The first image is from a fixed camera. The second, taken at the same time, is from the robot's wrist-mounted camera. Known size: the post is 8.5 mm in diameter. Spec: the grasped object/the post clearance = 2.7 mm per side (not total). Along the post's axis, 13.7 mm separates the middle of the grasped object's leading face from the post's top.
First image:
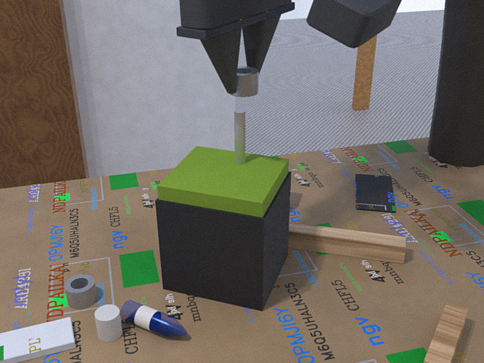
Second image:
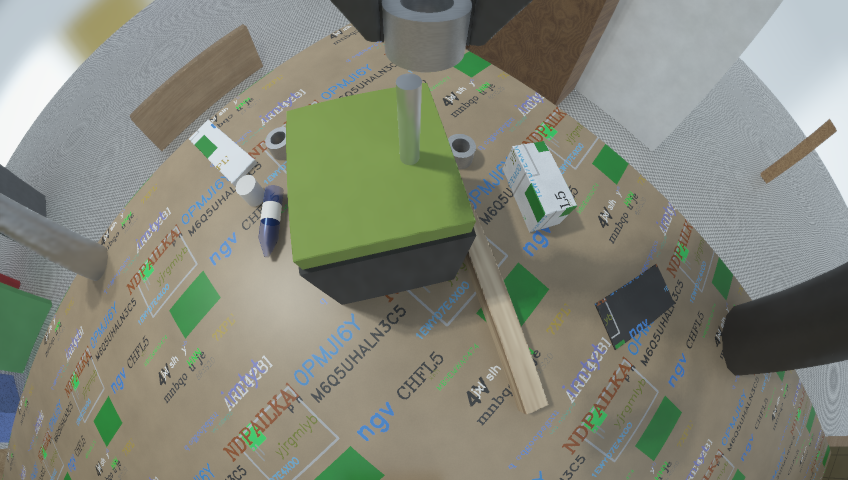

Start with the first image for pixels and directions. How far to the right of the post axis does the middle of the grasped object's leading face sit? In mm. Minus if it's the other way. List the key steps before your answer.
Leading end at (243, 92), post at (239, 110)
Gap along the axis ≈ 13.7 mm
Pushed straight on, it lands at (243, 109)
Its miss has a component of 3.5 px to the right
Scale that way ≈ 1.3 px/mm
Offset = 3.5 / 1.3 = 2.7 mm
Answer: 2.7

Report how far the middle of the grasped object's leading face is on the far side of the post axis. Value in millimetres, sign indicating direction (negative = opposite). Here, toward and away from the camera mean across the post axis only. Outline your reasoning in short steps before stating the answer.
The first image: leading end at (243, 92), post at (239, 110)
The second image: leading end at (424, 48), post at (408, 81)
Let g be the gap along the axis, d the offset away from the first image's camera, and s the offset to the right in the first image
s ≈ 2.7 mm
In the first image it looks 14.2 mm out along the axis: 0.93 g + 0.36 d = 14.2
In the second image it looks 4.7 mm across the axis (right is positive): 0.86 d + 0.51 s = 4.7
Solving: g = 13.8 mm, d = 3.9 mm
Answer: 3.9
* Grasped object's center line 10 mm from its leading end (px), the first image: (243, 79)
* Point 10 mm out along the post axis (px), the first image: (239, 98)
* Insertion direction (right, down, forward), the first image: [0.00, 0.88, 0.47]
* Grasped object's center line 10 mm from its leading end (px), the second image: (426, 21)
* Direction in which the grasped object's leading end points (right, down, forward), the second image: [-0.05, 0.34, 0.94]
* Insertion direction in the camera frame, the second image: [-0.05, 0.34, 0.94]
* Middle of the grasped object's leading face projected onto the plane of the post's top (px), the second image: (423, 82)
